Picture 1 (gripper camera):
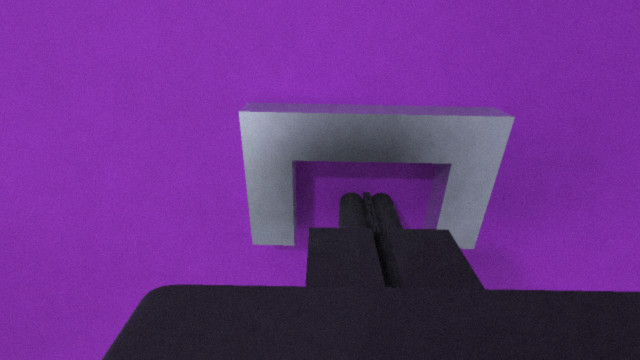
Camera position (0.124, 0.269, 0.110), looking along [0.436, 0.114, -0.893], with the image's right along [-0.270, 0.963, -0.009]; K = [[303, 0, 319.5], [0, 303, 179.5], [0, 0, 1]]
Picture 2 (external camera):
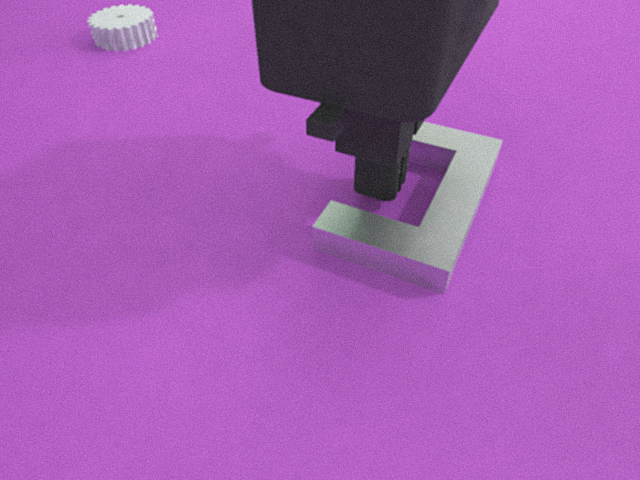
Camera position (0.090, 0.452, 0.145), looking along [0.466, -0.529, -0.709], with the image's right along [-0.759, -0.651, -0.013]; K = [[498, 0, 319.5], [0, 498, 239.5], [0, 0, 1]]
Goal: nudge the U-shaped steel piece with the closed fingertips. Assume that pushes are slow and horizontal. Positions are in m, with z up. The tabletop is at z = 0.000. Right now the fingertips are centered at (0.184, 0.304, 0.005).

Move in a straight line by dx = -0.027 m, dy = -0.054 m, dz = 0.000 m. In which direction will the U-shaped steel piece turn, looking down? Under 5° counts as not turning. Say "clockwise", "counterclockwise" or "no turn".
clockwise

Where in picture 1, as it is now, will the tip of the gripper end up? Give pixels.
(245, 115)
